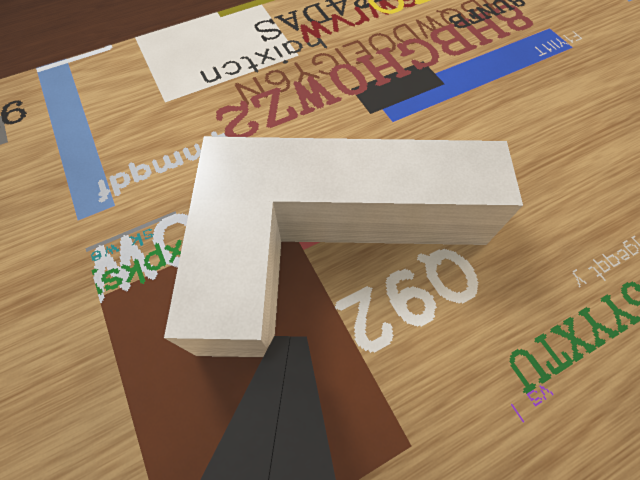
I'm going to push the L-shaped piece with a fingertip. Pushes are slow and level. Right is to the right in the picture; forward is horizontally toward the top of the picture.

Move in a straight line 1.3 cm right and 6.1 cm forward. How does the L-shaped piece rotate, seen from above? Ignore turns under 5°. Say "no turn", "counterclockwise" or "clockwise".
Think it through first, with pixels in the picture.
The push goes from (291, 348) to (328, 192).
In the picture, it goes mostly up.
The center of mass is at (320, 217).
The push's line passes through the center of mass.
Pushing up, through the center of mass, slides it with almost no turn.
Answer: no turn

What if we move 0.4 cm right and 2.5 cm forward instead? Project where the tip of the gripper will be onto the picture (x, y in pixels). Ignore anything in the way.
(305, 276)
